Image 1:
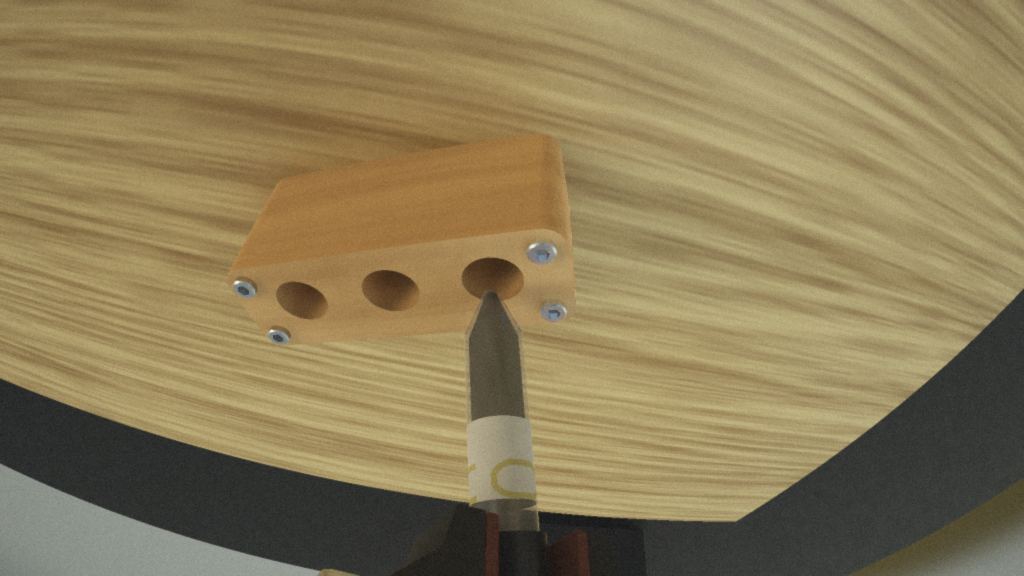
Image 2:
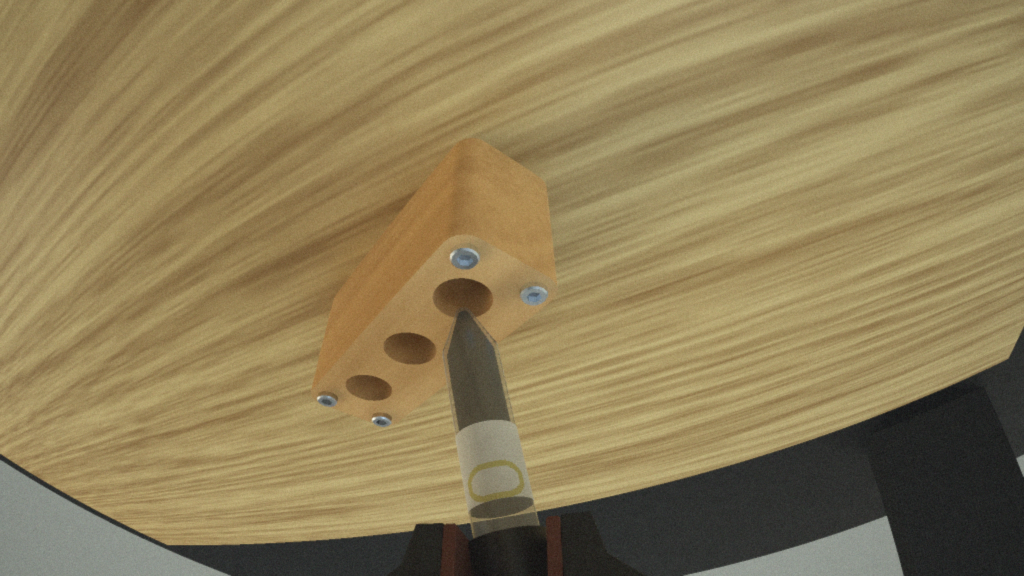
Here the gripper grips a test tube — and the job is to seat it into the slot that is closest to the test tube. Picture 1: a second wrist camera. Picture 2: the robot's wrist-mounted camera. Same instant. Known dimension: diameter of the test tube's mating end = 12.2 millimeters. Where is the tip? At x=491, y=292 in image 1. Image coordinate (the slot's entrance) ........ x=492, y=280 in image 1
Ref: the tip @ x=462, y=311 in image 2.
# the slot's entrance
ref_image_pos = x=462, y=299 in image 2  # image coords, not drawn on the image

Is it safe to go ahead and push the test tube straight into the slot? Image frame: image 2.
No. Tilt the test tube's back end 11° left and 2° towards the camera, pivoting on its tip. Then slide it straight in.
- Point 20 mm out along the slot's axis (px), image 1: x=487, y=352
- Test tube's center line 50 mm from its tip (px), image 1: x=504, y=523
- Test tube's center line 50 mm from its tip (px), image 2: x=505, y=525
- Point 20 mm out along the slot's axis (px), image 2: x=458, y=370
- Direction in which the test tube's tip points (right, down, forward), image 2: [-0.20, -0.75, 0.63]
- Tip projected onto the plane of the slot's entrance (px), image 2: x=463, y=300
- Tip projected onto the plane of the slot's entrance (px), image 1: x=491, y=281
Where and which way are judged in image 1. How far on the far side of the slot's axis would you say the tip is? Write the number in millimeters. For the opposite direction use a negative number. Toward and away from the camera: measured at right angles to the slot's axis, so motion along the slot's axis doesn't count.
0
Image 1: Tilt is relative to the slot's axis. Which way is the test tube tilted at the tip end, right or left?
Left
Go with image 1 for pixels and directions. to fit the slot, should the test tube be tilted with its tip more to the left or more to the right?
right
